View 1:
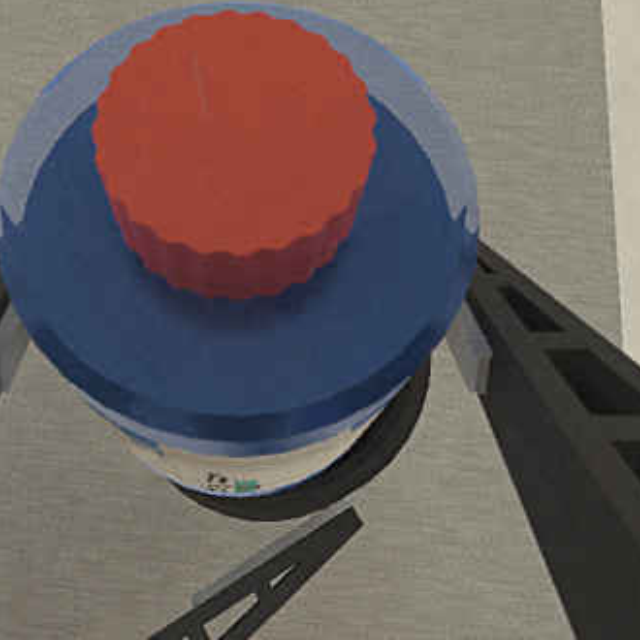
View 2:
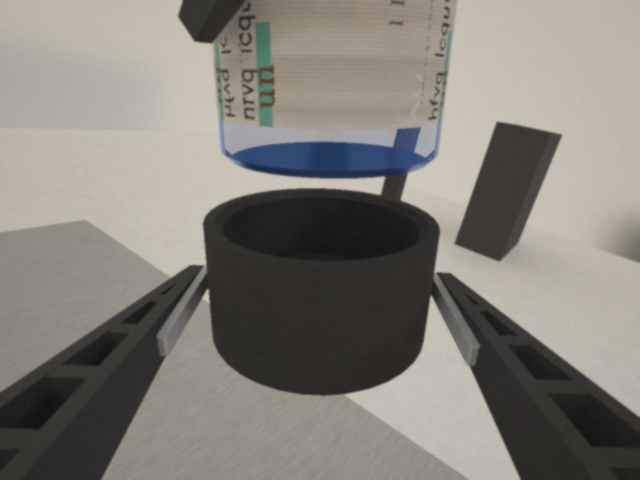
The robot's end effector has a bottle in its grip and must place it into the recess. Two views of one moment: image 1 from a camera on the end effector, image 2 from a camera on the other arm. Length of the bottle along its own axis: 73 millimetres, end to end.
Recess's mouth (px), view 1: [268, 338]
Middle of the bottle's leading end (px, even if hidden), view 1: [236, 340]
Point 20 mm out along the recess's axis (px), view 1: [273, 308]
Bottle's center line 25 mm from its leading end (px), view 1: [236, 294]
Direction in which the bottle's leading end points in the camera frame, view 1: [0.03, 0.45, 0.89]
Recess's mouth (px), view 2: [321, 217]
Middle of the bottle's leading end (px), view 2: [328, 156]
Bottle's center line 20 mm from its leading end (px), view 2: [330, 65]
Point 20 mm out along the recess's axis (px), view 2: [324, 143]
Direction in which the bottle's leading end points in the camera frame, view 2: [-0.01, 0.93, 0.38]
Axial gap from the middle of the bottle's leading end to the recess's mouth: 18.2 mm
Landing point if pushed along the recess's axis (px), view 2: [326, 227]
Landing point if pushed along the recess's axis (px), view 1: [236, 364]

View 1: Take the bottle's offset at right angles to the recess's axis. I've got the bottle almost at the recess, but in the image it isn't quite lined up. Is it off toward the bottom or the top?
bottom

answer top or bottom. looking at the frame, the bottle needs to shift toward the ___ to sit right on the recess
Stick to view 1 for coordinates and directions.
top

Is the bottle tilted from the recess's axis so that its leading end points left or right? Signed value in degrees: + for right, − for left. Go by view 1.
+1
